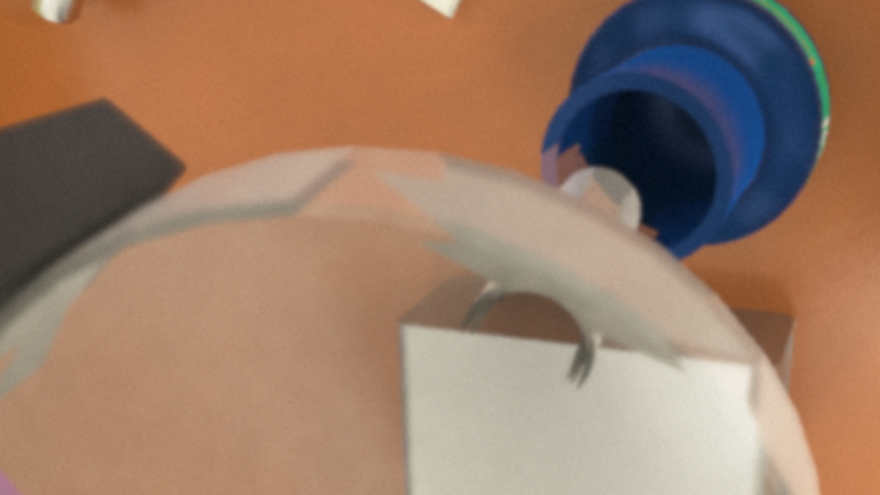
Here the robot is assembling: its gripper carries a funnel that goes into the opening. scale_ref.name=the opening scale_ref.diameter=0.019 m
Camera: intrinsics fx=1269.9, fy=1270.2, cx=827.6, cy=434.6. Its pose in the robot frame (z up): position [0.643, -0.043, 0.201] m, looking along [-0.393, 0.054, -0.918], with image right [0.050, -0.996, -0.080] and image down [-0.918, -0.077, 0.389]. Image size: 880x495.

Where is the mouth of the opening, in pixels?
[636, 172]

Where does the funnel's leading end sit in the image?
[599, 207]

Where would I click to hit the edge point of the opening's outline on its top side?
[631, 89]

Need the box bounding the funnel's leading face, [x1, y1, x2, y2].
[558, 167, 640, 245]

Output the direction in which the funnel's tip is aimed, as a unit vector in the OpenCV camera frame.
[0.00, -0.47, 0.88]

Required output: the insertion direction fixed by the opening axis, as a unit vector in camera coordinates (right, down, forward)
[0.08, -0.39, 0.92]

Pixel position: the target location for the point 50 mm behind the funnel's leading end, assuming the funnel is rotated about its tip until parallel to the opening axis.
[444, 349]

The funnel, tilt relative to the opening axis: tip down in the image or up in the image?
Up

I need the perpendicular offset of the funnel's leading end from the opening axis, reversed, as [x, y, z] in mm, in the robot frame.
[3.5, -3.6, 0.0]

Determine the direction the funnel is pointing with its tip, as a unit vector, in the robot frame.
[0.08, 0.08, -0.99]

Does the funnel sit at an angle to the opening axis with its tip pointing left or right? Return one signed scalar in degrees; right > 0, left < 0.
-5

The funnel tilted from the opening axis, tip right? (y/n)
No

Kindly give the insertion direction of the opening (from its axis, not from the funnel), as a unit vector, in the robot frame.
[0.00, 0.00, -1.00]

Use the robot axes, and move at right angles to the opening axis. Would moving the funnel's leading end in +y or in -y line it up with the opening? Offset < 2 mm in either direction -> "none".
-y

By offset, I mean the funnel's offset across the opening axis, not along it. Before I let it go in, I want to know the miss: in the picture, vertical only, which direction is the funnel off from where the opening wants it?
Down

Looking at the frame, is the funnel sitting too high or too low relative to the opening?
Too low
